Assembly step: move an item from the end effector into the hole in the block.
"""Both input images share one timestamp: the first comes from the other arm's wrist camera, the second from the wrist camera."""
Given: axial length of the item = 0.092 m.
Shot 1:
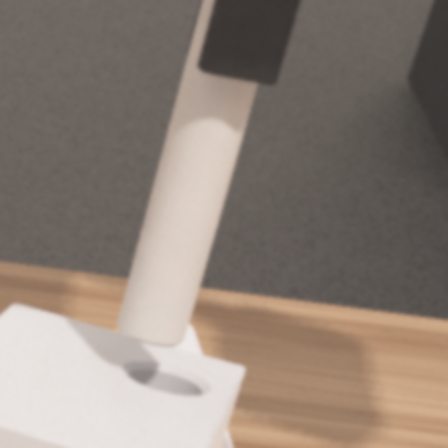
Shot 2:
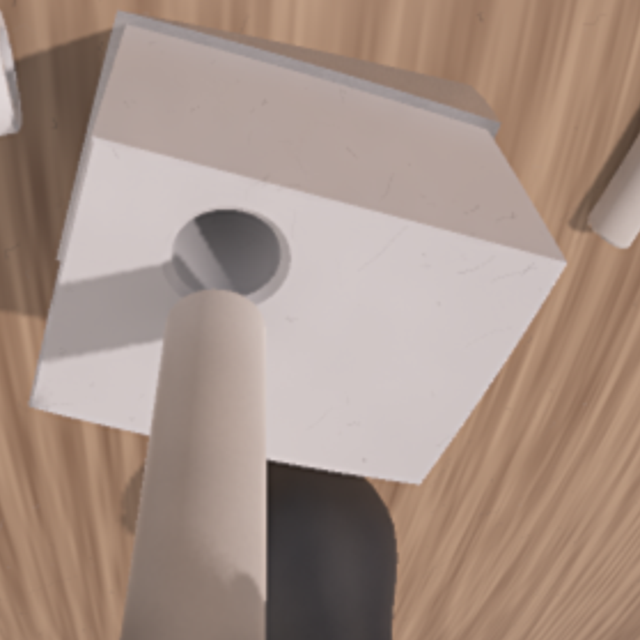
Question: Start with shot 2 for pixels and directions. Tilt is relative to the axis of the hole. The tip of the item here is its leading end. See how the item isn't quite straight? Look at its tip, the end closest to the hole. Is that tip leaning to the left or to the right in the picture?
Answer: Right
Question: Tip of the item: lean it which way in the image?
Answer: Left
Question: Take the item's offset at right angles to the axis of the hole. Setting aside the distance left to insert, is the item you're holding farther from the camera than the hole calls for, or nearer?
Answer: Farther
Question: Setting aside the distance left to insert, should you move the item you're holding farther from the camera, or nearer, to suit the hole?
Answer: Nearer
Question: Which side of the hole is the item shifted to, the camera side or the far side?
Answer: The far side, 6.5 mm.
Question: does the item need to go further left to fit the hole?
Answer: no
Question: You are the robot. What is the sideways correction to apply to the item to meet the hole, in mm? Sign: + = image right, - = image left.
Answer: +1.7 mm
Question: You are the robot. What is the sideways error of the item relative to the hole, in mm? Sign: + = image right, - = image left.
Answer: -1.7 mm
